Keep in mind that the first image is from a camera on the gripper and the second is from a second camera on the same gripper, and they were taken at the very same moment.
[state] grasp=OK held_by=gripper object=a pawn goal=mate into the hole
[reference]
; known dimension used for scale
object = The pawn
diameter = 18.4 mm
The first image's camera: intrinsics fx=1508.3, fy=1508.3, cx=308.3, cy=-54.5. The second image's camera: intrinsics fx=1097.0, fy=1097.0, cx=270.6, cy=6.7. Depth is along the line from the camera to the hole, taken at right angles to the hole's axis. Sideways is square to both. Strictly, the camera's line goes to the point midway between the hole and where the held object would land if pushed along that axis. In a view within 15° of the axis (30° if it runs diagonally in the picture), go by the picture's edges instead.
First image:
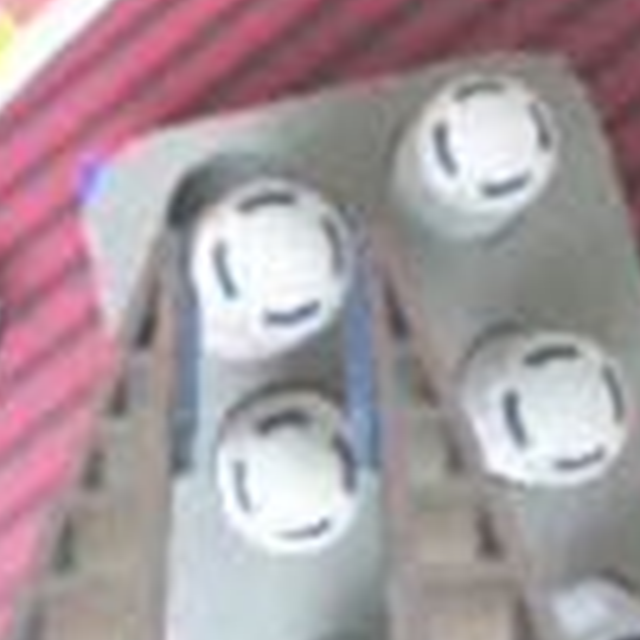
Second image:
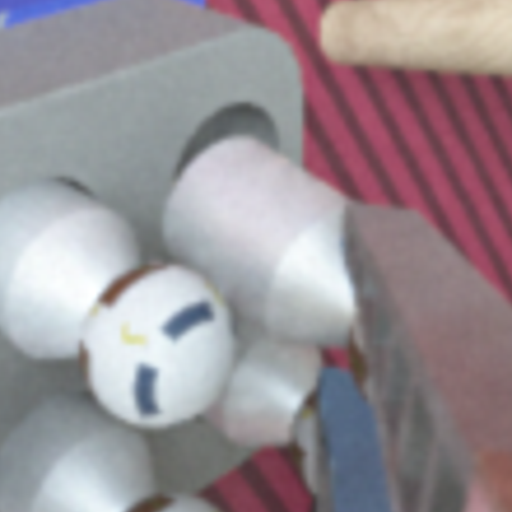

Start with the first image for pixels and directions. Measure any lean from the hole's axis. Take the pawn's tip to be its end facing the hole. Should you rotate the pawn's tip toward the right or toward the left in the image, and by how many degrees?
Toward the right, 7°
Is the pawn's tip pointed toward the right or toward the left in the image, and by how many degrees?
Toward the left, 7°
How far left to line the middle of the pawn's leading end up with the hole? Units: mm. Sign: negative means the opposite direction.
+0.3
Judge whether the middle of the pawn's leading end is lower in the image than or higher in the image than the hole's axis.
lower
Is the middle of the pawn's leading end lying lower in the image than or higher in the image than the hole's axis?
lower
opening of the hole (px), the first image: x=238, y=224
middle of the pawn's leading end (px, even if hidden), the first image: x=238, y=284
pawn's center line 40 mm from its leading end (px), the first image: x=278, y=257
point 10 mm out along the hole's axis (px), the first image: x=236, y=216
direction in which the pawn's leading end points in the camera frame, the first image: [-0.15, 0.28, 0.95]
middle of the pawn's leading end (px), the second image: x=217, y=199
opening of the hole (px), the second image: x=228, y=171
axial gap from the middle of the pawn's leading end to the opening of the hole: 7.2 mm
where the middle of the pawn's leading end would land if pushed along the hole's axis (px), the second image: x=182, y=180
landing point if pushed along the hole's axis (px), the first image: x=239, y=288
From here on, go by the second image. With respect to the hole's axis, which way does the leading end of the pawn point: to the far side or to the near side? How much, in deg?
near side, 4°
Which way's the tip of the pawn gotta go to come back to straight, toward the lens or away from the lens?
Away
